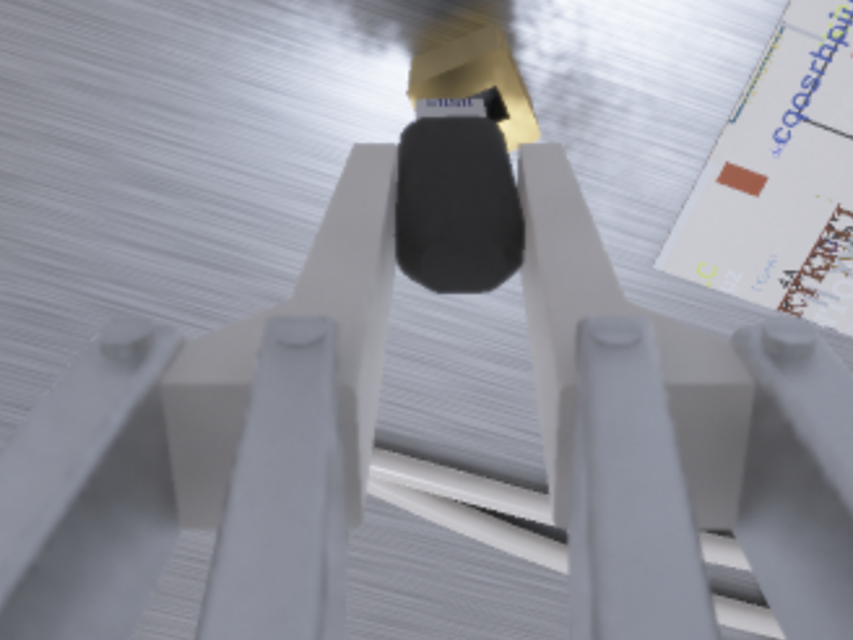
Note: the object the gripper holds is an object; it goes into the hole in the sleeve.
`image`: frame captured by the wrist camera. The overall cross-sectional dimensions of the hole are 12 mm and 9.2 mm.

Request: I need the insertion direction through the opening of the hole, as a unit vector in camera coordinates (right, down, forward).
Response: [-0.01, -0.37, 0.93]
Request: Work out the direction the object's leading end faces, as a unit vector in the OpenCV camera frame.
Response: [-0.04, -0.39, 0.92]
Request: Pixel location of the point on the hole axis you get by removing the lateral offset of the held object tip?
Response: [475, 134]
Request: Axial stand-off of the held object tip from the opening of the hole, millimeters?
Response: 10.4 mm
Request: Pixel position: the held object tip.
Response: [448, 116]
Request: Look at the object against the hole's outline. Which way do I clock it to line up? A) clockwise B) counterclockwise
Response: B
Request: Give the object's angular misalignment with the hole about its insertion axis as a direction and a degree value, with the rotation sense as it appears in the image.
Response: clockwise 24 deg
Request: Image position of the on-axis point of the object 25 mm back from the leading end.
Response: [454, 177]
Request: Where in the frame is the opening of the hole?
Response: [473, 114]
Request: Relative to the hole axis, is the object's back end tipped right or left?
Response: Right
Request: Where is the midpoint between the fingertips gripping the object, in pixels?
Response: [457, 193]
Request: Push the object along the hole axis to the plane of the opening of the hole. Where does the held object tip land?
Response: [448, 97]
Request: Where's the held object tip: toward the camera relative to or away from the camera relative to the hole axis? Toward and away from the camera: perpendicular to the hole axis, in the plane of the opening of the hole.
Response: Toward
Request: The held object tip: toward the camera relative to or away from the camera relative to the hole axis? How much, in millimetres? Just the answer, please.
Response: 3.5 mm toward
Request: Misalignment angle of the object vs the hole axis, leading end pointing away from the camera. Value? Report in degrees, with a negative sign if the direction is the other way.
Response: -1
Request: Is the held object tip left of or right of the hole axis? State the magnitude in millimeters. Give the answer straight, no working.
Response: 4.5 mm left
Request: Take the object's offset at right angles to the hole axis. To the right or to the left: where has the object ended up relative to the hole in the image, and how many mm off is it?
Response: To the left, 4.5 mm
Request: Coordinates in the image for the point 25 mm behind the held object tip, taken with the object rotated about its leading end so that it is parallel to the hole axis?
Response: [449, 174]
